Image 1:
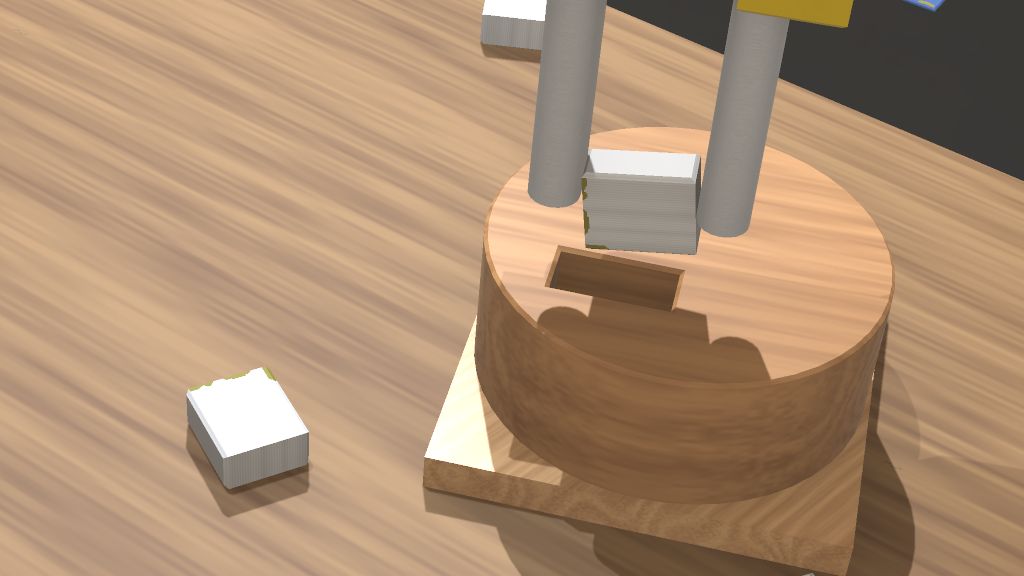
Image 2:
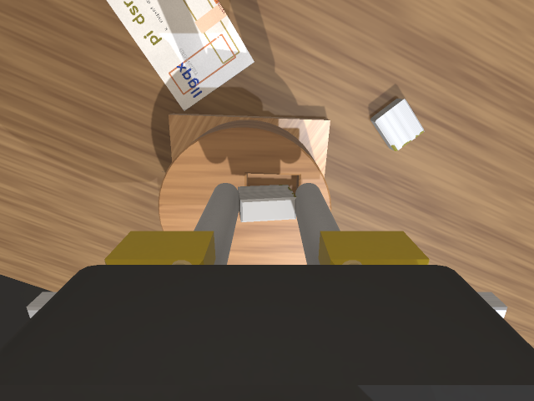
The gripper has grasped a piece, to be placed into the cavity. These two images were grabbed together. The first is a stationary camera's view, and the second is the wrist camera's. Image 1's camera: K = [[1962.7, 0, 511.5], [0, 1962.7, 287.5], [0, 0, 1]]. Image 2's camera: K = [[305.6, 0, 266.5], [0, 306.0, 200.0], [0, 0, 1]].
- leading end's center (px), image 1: (643, 239)
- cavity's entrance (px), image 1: (615, 278)
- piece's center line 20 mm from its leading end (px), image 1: (641, 168)
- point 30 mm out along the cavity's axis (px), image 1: (630, 174)
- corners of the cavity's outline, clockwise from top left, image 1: (561, 248), (680, 271), (671, 309), (549, 284)
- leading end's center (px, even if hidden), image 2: (262, 195)
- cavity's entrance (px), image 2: (272, 187)
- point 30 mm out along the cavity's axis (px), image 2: (273, 208)
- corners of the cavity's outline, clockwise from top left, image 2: (246, 173), (299, 175), (297, 200), (246, 198)
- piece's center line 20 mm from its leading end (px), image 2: (268, 209)
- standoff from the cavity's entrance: 12.5 mm
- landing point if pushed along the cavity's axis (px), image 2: (263, 187)
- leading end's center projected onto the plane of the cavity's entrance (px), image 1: (637, 282)
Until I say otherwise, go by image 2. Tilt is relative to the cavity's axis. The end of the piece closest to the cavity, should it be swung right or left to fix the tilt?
It should be swung right.
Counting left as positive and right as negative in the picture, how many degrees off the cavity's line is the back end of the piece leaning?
-8°
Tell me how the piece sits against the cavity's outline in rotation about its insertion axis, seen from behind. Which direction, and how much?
Counterclockwise, 2 degrees
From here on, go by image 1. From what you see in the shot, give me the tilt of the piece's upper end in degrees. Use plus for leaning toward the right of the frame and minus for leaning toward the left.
-8°
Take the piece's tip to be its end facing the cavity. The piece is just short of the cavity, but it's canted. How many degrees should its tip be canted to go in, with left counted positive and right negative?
+8°
